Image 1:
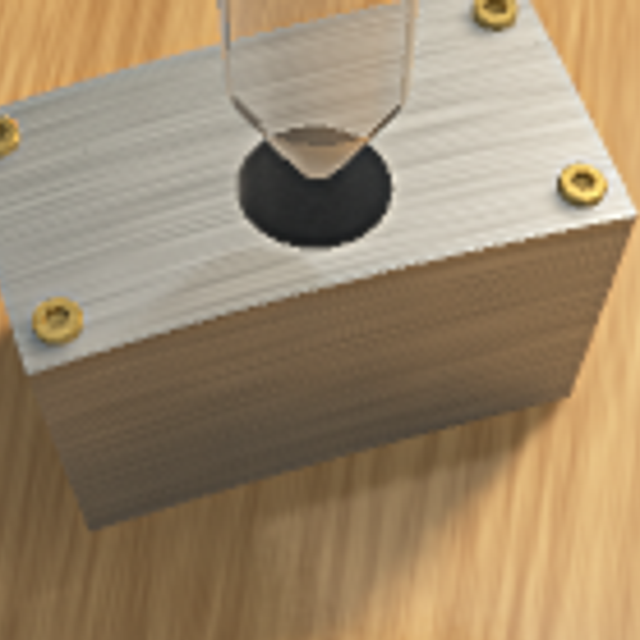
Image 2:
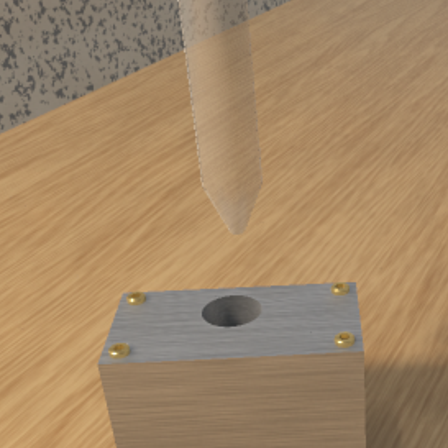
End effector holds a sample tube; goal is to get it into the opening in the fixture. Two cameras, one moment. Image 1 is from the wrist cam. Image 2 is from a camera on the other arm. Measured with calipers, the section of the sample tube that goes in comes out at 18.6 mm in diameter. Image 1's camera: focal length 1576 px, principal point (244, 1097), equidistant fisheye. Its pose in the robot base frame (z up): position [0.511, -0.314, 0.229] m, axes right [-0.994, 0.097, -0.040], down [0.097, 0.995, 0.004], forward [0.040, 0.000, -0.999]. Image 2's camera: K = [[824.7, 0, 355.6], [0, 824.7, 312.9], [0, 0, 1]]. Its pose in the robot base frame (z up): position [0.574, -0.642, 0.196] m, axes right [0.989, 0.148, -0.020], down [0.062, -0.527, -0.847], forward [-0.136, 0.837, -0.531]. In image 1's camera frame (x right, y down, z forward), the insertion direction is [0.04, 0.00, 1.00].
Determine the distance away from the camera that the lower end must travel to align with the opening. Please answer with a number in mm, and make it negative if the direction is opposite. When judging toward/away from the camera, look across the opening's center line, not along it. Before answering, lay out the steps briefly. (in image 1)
Image 1: lower end at (317, 162), opening at (314, 186)
Image 2: lower end at (237, 231), opening at (231, 310)
Let g be the gap along the axis, d the offset away from image 1's camera, and s the offset to the right in image 1
s ≈ 0.4 mm
In image 1 it looks 2.8 mm out along the axis: 0.55 g + 0.84 d = 2.8
In image 2 it looks 24.9 mm out along the axis: 0.85 g - 0.47 d + 0.23 s = 24.9
Solving: g = 22.8 mm, d = -11.6 mm
So: 11.6

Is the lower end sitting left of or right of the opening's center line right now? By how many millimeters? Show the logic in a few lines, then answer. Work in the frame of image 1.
Lower end at (317, 162), opening at (314, 186)
Gap along the axis ≈ 22.7 mm
Pushed straight in, it lands at (317, 261)
Its miss has a component of 3.1 px right
Scale that way ≈ 8.2 px/mm
Offset = 3.1 / 8.2 = 0.4 mm
So: 0.4 mm right
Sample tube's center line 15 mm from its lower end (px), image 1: (317, 83)
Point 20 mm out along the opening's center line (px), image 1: (314, 95)
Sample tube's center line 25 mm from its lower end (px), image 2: (229, 157)
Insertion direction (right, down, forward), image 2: [0.02, 0.85, 0.53]
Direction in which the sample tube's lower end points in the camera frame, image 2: [0.02, 0.85, 0.53]
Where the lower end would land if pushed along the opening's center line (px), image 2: (244, 292)

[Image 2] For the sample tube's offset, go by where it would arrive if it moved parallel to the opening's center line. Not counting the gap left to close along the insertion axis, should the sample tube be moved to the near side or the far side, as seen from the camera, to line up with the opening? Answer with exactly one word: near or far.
near

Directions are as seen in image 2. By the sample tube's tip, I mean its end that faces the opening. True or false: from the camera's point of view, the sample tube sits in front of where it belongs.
False
